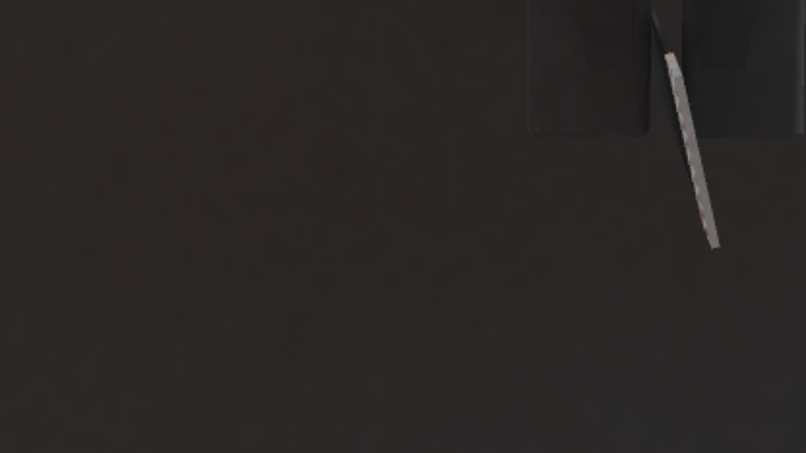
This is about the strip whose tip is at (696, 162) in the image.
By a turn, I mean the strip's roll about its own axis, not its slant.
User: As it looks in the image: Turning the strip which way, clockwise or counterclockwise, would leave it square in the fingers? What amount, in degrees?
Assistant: Clockwise, 13 degrees
